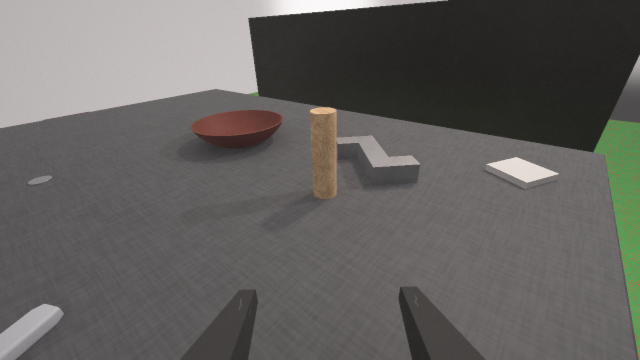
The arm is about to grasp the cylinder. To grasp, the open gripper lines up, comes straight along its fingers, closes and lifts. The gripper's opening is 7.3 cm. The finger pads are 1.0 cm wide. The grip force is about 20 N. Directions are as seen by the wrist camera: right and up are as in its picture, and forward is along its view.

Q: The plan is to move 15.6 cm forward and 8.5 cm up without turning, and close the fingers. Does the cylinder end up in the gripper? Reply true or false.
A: true

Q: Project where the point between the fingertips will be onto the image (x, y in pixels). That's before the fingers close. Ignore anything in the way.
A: (323, 155)

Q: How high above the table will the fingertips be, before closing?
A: 4.9 cm

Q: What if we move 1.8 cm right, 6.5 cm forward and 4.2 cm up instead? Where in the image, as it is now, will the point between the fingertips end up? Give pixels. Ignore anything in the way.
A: (349, 201)

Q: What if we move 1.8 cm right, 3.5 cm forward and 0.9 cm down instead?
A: (354, 285)

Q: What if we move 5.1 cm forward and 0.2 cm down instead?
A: (325, 266)

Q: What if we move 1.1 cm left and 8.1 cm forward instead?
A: (311, 252)
